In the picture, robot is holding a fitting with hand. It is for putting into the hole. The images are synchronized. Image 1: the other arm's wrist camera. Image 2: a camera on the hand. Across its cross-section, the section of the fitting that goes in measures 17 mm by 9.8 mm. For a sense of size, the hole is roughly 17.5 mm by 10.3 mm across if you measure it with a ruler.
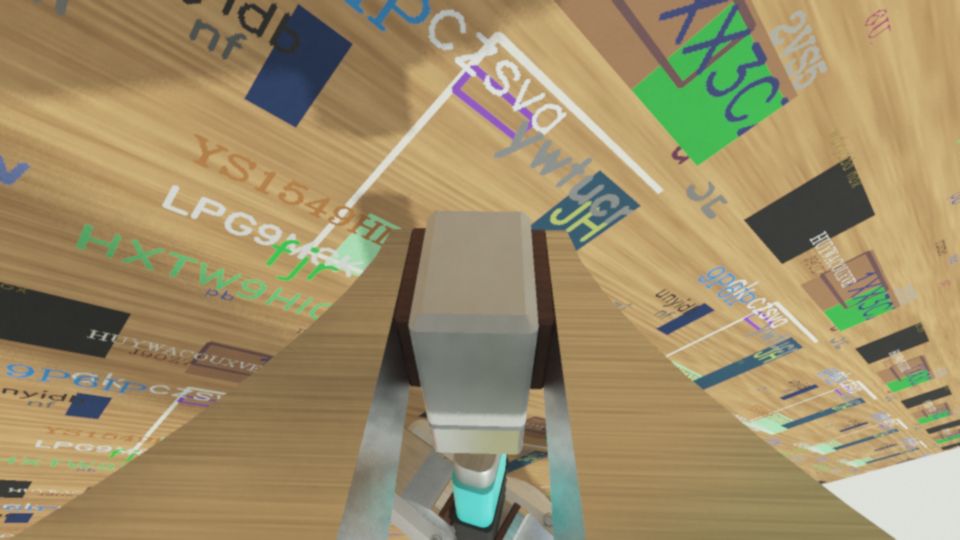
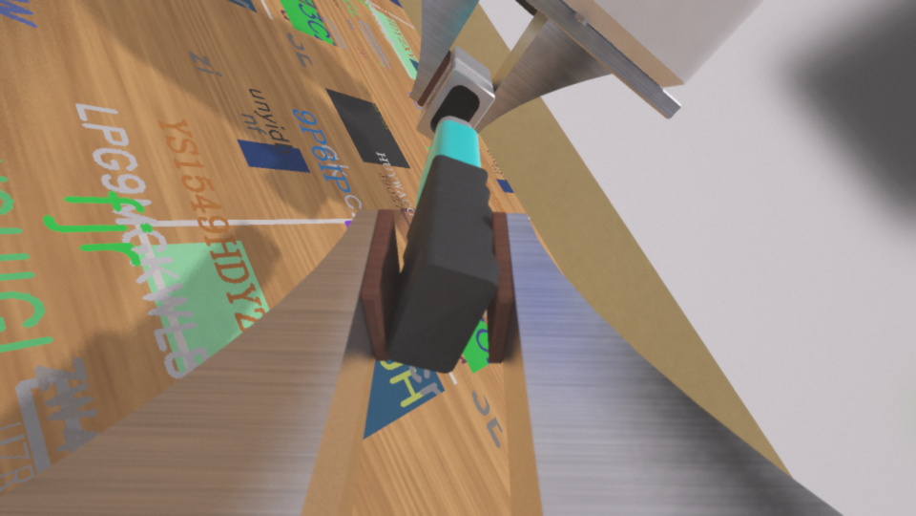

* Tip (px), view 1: (480, 436)
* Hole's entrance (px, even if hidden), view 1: (479, 395)
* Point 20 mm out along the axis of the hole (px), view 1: (480, 439)
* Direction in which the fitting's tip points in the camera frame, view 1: [-0.01, -0.71, -0.71]
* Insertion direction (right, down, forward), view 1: [-0.01, -0.70, -0.71]
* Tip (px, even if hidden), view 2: (448, 147)
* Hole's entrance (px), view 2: (454, 114)
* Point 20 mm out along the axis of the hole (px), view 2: (453, 137)
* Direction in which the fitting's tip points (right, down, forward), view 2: [0.00, -0.59, 0.81]
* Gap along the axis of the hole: 23 mm
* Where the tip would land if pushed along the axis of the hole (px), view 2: (450, 119)
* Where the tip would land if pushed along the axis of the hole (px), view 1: (479, 385)

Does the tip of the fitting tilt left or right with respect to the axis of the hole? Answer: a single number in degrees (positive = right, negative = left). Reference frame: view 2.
0

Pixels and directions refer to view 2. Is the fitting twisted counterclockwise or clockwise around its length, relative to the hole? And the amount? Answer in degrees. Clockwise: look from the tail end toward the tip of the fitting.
Counterclockwise, 14 degrees

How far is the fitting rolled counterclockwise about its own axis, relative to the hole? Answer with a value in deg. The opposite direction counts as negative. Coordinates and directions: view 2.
14

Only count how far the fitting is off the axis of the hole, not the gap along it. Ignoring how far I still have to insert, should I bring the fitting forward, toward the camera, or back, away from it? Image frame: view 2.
I should bring it forward.

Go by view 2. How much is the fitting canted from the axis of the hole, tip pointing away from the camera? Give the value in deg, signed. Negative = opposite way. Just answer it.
0

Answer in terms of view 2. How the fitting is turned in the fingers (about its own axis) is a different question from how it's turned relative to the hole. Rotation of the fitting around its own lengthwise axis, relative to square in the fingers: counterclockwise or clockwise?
Clockwise
